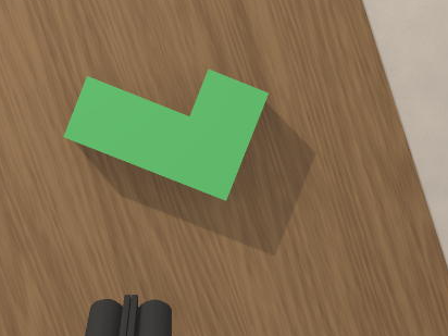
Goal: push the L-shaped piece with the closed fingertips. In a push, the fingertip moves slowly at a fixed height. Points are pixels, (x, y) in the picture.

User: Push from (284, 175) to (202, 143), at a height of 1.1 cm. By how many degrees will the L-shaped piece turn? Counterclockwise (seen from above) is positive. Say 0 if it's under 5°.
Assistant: 0

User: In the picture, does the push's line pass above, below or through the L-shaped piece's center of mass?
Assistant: Through it

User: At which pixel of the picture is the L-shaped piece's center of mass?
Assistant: (173, 132)

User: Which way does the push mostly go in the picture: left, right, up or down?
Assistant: left
